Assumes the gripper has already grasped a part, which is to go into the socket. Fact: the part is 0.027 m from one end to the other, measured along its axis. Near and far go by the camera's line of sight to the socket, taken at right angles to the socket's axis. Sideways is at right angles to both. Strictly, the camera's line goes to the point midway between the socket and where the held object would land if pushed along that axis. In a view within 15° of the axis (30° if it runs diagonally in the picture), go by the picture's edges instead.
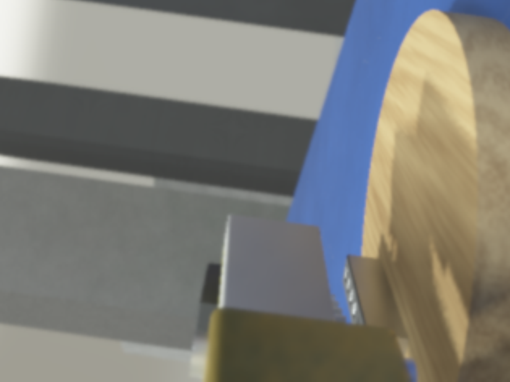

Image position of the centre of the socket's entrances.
(352, 304)

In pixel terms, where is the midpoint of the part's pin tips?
(343, 317)

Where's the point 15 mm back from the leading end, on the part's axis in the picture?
(264, 305)

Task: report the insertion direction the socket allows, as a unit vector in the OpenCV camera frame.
[0.99, 0.14, -0.01]

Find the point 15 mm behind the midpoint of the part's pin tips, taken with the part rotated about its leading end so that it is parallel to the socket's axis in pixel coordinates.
(264, 305)

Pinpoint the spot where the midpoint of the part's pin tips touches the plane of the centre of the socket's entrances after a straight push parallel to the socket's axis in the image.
(362, 319)

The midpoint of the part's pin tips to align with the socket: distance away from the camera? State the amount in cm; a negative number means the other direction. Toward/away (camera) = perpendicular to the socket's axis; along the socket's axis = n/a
1.2

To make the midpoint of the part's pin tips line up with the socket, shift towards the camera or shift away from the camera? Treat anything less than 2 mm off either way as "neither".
Away

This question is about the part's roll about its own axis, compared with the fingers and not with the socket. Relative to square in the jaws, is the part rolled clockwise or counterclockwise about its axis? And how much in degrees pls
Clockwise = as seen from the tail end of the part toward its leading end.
22° counterclockwise

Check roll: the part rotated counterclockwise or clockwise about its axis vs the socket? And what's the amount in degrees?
14° counterclockwise

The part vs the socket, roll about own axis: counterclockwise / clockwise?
Counterclockwise
